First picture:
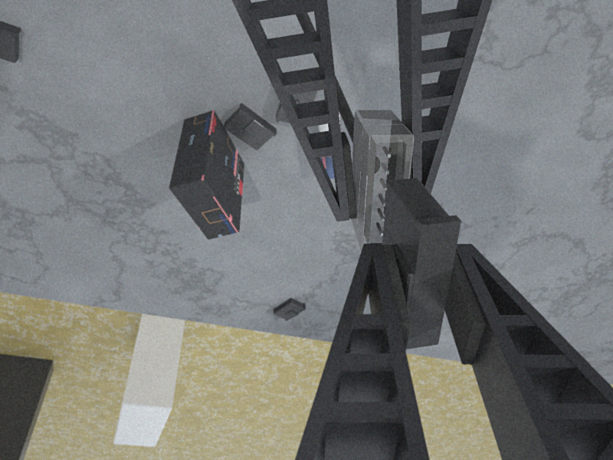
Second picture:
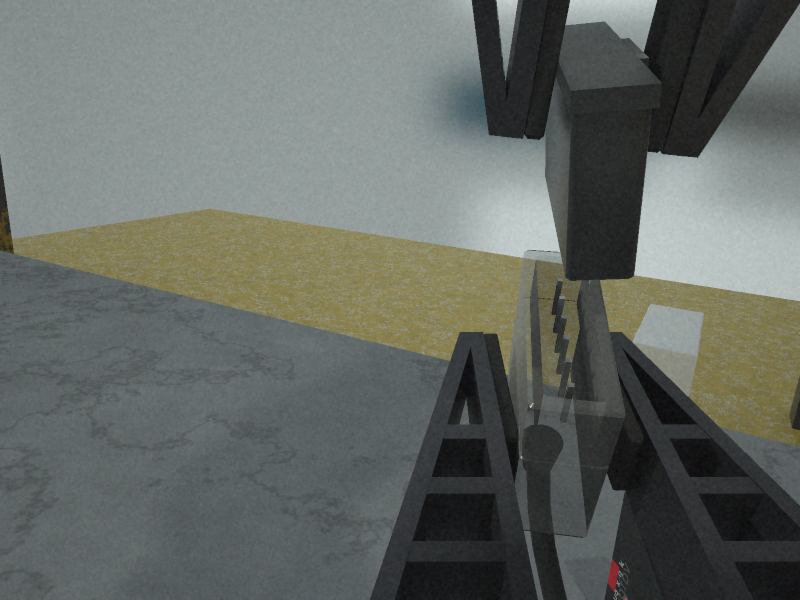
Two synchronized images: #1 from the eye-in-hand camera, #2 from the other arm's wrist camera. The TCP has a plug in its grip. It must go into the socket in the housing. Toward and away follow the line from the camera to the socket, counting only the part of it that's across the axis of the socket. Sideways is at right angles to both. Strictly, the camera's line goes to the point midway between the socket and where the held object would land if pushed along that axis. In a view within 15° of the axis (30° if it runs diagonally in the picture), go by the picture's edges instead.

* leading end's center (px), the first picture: (396, 235)
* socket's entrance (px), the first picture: (386, 199)
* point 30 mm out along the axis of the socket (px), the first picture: (419, 266)
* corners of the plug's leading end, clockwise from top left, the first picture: (387, 179), (418, 177), (405, 284), (378, 287)
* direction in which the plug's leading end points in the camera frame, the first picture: [-0.17, -0.52, 0.84]
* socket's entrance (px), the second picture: (567, 317)
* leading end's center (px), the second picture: (582, 219)
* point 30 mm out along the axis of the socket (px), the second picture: (615, 79)
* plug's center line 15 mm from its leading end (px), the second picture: (588, 91)
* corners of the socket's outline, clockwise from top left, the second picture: (535, 254), (584, 258), (609, 402), (543, 396)
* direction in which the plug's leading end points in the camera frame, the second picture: [0.11, 0.84, 0.54]
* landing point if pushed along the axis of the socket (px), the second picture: (565, 302)
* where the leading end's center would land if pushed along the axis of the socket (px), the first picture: (385, 211)
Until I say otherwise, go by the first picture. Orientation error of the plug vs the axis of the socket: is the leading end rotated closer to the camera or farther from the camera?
closer
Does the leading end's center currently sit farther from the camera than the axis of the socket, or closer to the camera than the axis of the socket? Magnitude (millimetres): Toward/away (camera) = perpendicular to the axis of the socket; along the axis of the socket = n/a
farther, 2.8 mm
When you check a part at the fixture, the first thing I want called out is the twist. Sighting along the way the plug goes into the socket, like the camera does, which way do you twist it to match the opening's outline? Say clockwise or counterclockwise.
clockwise
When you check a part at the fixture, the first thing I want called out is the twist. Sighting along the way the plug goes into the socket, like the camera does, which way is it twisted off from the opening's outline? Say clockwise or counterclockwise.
counterclockwise
